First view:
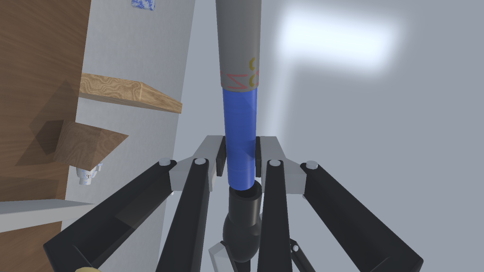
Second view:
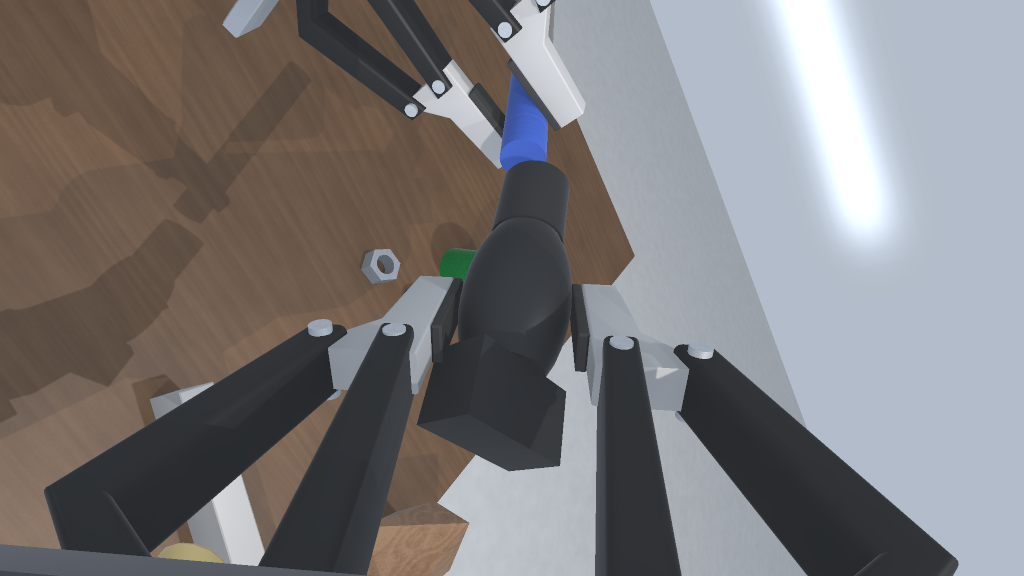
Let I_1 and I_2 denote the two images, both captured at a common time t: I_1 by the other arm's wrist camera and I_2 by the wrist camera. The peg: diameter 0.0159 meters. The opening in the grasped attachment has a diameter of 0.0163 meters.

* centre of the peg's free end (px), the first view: (241, 180)
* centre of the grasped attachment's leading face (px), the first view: (245, 188)
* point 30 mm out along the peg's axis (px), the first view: (241, 212)
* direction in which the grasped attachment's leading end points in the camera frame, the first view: [0.05, -0.85, -0.52]
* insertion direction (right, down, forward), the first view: [-0.01, -0.83, -0.56]
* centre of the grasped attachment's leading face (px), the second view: (536, 187)
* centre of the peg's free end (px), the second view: (522, 159)
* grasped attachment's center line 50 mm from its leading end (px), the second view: (514, 312)
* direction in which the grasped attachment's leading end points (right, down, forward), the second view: [0.15, -0.79, 0.60]
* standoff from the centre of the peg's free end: 11.7 mm
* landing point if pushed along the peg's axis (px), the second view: (537, 164)
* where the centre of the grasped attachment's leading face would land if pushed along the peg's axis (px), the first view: (245, 175)
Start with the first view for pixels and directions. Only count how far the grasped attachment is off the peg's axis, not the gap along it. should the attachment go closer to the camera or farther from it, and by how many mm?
closer to the camera, 4.5 mm
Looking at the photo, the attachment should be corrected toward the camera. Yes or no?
Yes
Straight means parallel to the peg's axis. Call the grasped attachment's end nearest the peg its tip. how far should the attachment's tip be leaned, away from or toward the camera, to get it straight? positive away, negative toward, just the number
-3°
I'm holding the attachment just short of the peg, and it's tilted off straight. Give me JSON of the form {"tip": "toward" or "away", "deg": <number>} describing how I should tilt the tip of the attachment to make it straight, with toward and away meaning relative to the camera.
{"tip": "toward", "deg": 3}
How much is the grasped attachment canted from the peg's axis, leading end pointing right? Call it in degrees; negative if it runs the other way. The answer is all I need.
3
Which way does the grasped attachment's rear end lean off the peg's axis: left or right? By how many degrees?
left, 3°
